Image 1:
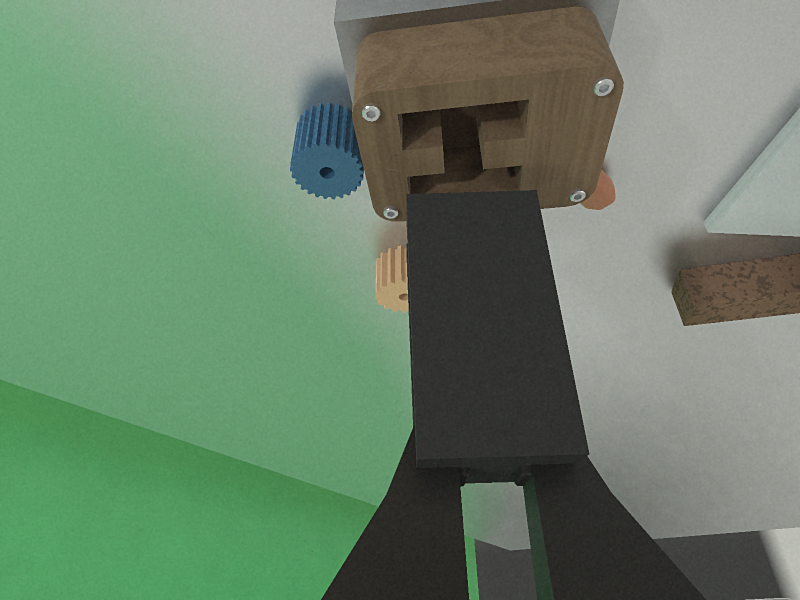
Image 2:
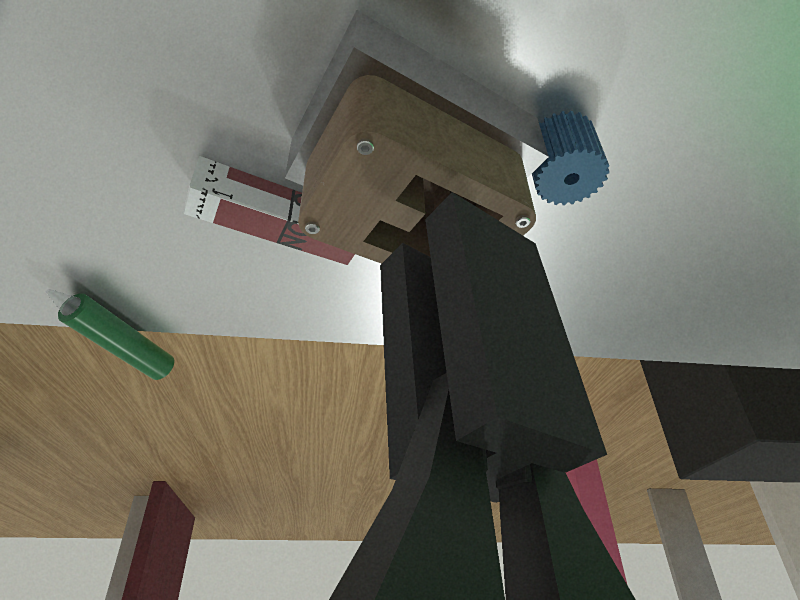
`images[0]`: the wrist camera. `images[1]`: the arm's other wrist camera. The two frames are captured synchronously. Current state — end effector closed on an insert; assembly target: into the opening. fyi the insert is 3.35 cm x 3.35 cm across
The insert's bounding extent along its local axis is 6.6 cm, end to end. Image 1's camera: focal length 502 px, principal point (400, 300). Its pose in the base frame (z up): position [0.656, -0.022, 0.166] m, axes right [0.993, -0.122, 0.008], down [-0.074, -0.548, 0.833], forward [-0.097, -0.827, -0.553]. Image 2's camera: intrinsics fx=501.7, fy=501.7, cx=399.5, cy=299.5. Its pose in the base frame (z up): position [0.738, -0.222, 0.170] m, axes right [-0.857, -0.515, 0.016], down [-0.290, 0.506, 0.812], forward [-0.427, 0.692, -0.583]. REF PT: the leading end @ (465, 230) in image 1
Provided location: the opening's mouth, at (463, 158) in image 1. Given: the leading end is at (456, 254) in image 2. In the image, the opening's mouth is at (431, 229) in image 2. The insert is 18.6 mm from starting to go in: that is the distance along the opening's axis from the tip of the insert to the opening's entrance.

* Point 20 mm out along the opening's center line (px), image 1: (469, 208)

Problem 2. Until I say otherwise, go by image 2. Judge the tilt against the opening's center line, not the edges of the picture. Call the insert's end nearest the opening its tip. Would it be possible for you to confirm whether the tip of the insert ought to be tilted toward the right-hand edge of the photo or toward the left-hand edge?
It ought to be tilted toward the right-hand edge.

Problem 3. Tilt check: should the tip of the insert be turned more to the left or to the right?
right
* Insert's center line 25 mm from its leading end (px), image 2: (469, 318)

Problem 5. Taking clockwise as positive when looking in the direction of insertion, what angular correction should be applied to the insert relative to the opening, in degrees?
-6.1°

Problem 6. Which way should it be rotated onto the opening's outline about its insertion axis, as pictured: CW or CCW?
CCW

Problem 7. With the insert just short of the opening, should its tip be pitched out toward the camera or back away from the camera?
Out toward the camera

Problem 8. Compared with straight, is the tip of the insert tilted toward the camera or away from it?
The tip is tilted 4.5° away from the camera.
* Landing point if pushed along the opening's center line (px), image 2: (452, 211)
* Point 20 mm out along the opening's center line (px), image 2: (434, 275)
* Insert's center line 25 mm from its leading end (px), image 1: (473, 308)
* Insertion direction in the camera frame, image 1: [-0.01, -0.83, 0.55]
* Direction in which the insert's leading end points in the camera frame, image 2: [-0.06, -0.76, 0.65]
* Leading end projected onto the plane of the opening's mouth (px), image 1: (460, 185)

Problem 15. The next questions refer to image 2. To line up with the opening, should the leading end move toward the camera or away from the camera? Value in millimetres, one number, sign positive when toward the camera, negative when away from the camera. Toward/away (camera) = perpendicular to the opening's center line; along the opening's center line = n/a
-7.4

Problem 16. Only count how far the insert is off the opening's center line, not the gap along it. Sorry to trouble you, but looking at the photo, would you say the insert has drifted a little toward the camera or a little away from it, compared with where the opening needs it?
toward

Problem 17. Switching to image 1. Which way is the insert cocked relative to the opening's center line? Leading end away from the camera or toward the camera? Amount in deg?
5.4° toward

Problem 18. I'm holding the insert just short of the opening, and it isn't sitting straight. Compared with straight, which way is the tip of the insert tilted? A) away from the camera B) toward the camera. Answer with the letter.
B
